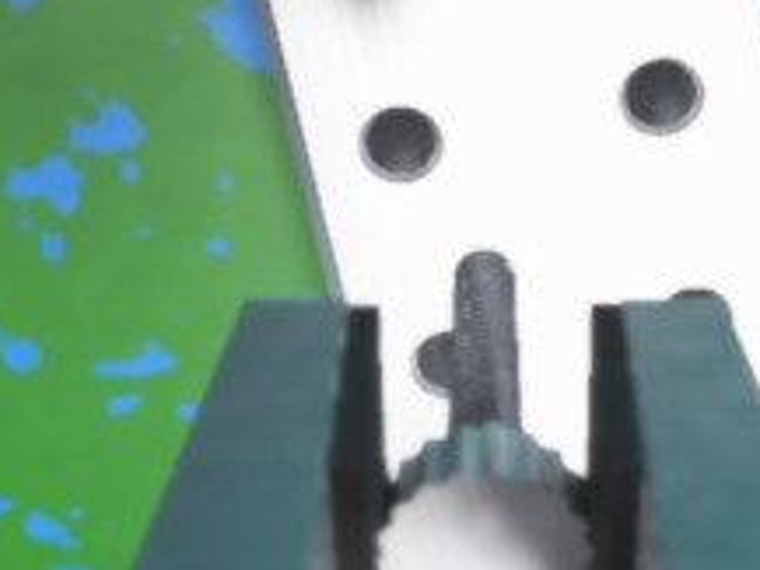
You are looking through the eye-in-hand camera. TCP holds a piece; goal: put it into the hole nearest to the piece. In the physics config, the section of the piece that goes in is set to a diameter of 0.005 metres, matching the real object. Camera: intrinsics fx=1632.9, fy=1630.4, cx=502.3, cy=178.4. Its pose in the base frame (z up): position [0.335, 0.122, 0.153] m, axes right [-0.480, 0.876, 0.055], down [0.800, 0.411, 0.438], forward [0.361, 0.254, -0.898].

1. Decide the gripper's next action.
Tilt the piece's tail end 2.5° to the right, pivoting on its tip. Move the piece 6.2 mm to the left and 1.6 mm further from the camera. Then slide it straight in.
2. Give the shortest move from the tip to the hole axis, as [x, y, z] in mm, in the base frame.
[4.5, -4.6, 0.0]
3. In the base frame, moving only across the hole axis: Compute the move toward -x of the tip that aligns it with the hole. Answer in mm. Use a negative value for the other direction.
-4.5
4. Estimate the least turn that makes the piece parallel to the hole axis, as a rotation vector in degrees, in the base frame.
[-2, -1, 0]
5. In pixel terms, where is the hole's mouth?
(400, 145)
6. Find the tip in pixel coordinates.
(484, 274)
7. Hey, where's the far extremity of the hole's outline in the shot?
(402, 177)
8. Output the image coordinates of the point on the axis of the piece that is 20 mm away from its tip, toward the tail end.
(485, 431)
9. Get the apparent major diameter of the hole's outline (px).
73
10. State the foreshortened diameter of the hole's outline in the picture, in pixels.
66
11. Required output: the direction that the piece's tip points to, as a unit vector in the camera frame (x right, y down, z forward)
[-0.01, -0.44, 0.90]
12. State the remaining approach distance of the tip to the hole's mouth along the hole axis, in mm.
26.7 mm
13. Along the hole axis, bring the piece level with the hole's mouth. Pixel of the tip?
(471, 125)
